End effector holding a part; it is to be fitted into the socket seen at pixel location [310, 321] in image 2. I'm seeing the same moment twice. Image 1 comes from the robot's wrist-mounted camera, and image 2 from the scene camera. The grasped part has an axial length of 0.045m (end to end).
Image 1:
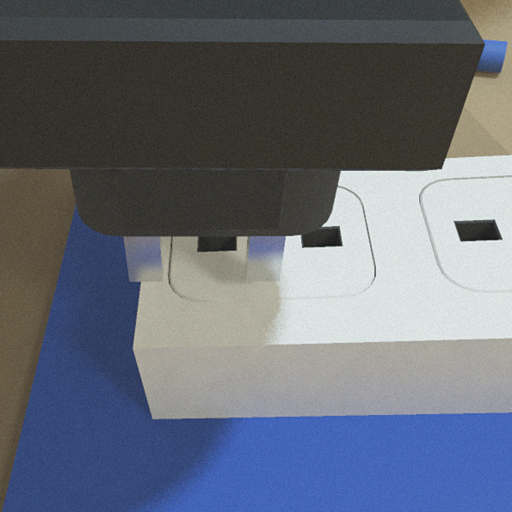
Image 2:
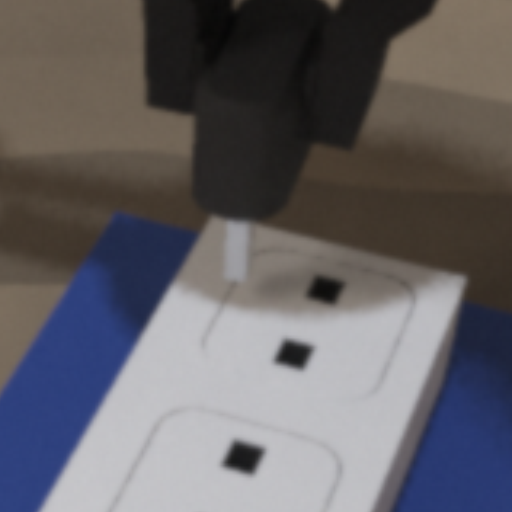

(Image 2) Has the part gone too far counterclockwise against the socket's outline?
Yes

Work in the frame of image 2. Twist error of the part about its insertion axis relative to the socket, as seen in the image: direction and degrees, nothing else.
counterclockwise 2°

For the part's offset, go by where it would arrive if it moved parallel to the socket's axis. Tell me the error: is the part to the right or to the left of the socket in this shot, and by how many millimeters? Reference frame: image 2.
To the left, 13.0 millimeters

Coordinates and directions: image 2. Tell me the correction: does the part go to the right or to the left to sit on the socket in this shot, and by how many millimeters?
To the right, 13.0 millimeters

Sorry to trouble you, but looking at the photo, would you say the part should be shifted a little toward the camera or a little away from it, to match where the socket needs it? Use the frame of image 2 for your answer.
toward

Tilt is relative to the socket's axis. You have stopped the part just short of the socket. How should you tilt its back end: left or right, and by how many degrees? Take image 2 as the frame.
Right, 4°

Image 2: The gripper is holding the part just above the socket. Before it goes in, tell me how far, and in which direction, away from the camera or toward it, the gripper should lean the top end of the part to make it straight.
5 degrees, away from the camera
